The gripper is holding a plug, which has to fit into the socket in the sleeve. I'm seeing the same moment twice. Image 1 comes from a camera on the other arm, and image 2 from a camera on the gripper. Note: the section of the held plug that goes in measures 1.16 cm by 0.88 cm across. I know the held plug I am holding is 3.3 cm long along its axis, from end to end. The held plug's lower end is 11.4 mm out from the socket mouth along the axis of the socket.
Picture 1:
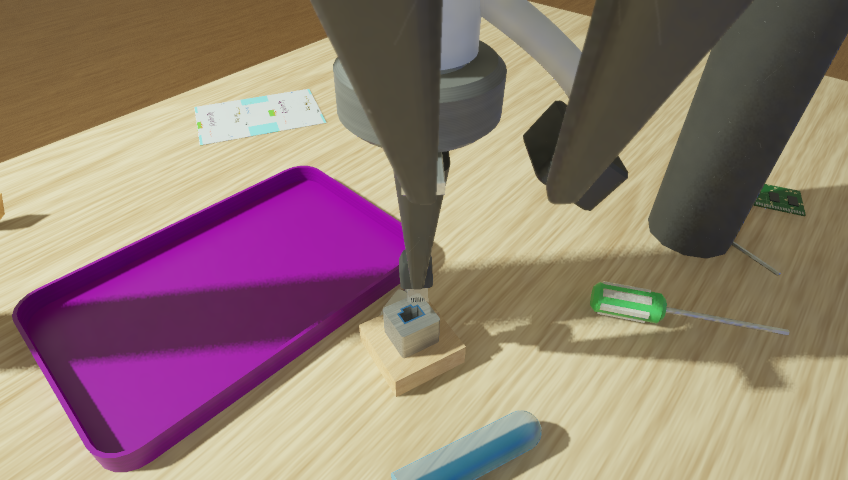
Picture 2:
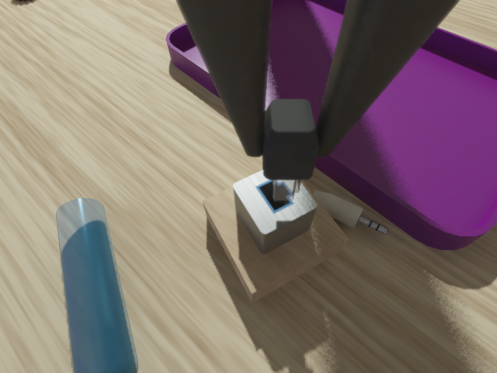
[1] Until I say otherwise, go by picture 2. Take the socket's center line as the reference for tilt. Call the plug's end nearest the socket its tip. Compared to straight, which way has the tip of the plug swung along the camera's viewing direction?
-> Toward the camera

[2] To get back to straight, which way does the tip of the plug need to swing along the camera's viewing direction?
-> Away from the camera

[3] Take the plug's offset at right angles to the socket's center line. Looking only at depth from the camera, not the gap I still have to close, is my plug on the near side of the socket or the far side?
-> It's on the near side.

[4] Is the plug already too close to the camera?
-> Yes

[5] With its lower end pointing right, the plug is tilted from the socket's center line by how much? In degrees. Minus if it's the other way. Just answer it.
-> 0

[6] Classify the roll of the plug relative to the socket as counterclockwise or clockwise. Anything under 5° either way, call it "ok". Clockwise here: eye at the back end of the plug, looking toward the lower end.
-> clockwise

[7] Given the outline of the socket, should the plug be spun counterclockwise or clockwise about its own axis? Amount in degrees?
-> counterclockwise, 29°
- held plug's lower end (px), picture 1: [417, 298]
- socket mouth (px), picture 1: [411, 314]
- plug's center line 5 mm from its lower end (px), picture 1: [417, 292]
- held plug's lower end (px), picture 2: [282, 187]
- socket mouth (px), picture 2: [274, 194]
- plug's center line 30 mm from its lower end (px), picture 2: [290, 122]
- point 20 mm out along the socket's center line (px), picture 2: [277, 163]
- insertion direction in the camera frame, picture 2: [0.02, 0.58, 0.82]
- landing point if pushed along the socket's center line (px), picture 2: [280, 203]
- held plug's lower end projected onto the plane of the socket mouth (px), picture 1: [417, 311]
